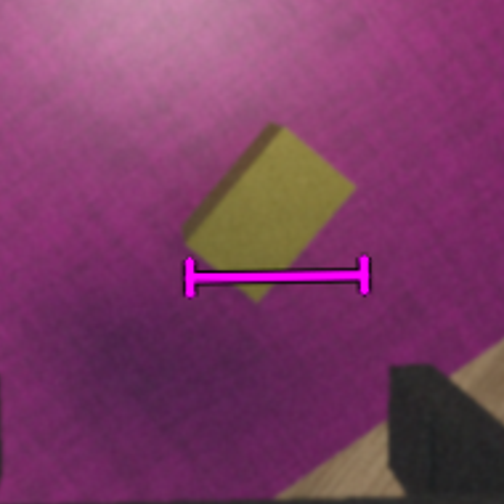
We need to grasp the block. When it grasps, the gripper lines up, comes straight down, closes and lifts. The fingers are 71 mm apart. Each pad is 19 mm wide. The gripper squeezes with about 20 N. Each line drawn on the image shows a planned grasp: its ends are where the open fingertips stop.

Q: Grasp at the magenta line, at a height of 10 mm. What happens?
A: It slips out as the fingers close.
